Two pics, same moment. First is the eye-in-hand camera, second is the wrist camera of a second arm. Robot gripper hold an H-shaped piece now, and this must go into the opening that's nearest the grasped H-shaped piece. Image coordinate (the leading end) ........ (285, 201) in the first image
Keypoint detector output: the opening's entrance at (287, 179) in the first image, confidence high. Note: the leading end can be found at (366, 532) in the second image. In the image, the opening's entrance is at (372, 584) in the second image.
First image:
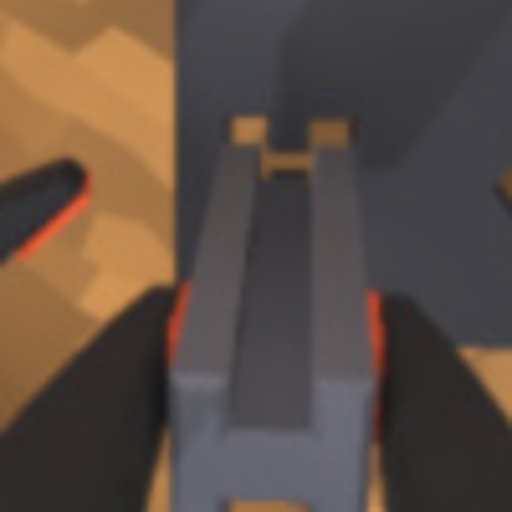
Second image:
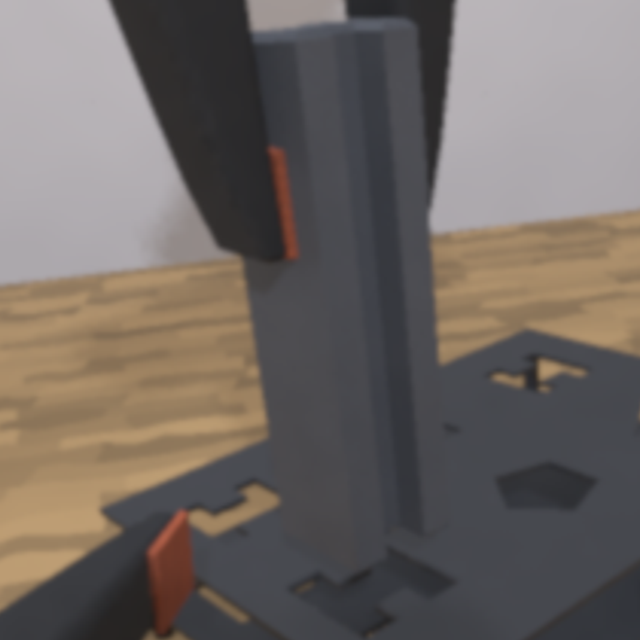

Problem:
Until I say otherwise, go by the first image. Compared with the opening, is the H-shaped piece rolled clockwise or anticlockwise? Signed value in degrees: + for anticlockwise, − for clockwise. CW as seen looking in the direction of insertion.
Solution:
0
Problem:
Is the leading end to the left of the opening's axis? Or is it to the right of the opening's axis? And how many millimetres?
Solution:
0.1 mm right
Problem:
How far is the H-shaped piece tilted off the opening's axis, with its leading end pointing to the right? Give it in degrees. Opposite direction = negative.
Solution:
-1
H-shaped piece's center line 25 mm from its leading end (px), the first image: (282, 260)
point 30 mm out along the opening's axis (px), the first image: (280, 244)
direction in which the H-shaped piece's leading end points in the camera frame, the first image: [0.08, -0.34, 0.93]
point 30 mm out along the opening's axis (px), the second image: (353, 432)
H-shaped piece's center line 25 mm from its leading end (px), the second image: (352, 399)
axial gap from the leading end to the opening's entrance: 10.8 mm
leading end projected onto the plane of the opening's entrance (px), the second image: (373, 584)
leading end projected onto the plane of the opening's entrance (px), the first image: (287, 180)
